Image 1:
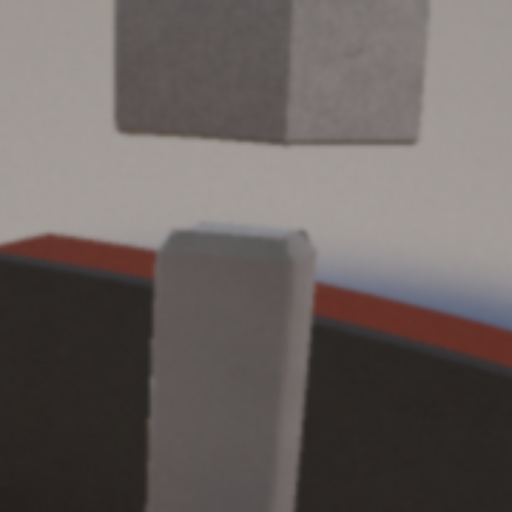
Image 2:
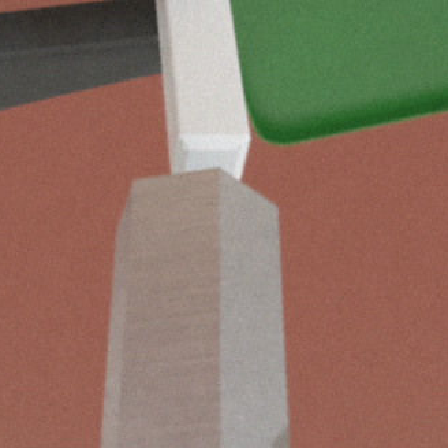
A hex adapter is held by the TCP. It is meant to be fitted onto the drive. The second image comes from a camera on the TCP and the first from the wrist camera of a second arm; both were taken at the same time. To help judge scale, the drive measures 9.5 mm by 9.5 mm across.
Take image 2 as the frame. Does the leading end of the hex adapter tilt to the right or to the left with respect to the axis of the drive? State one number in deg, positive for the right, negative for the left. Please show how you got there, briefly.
Leading end at x=195, y=217
30 mm back along its center line: x=192, y=434
If it were straight, that would be at x=218, y=434
The difference has a component of 25.4 px to the left
At about 9.03 px/mm, that's 25.4 / 9.03 = 2.8 mm
Its rear end leans asin(2.8 / 30) = 5° that way, so its leading end points to the right
Final answer: 5
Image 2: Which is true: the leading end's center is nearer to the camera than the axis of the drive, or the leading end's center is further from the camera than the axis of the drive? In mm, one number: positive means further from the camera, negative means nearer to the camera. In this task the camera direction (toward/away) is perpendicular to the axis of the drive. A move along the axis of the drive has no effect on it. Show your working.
Image 2: leading end at x=195, y=217, drive at x=210, y=166
Image 1: leading end at x=258, y=127, drive at x=241, y=229
Let g be the gap along the axis, d the offset away from image 2's camera, and s the offset to the right in image 2
s ≈ -2.7 mm
In image 2 it looks 6.1 mm out along the axis: 0.77 g + 0.64 d + 0.01 s = 6.1
In image 1 it looks 0.7 mm across the axis (right is positive): 1.0 d + 0.04 s = 0.7
Solving: g = 7.3 mm, d = 0.8 mm
Final answer: 0.8
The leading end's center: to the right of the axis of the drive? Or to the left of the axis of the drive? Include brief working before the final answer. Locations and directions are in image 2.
Leading end at x=195, y=217, drive at x=210, y=166
Gap along the axis ≈ 7.4 mm
Pushed straight on, it lands at x=190, y=173
Its miss has a component of 20.6 px to the left
Scale that way ≈ 7.53 px/mm
Offset = 20.6 / 7.53 = 2.7 mm
Final answer: Left
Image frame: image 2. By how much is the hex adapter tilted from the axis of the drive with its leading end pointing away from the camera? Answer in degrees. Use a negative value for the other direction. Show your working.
If it were straight, the hex adapter would be seen about 53° from end-on
It's seen about 53° from end-on
Its rear end leans 53 - 53 = 0°
Final answer: 0
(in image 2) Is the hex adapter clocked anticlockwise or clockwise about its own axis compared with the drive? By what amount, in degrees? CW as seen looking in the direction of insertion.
21° anticlockwise
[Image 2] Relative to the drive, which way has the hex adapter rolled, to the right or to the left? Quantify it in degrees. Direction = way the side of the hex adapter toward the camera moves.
21° left
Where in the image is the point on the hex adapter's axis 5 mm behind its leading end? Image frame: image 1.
x=260, y=54
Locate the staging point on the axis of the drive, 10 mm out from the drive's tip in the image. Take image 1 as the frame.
x=249, y=89
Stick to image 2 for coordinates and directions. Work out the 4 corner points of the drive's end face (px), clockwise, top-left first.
x=184, y=146, x=244, y=147, x=235, y=185, x=178, y=185
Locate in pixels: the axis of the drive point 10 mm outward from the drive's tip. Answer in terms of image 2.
x=218, y=228
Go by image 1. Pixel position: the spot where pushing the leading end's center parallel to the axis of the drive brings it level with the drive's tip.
x=251, y=234
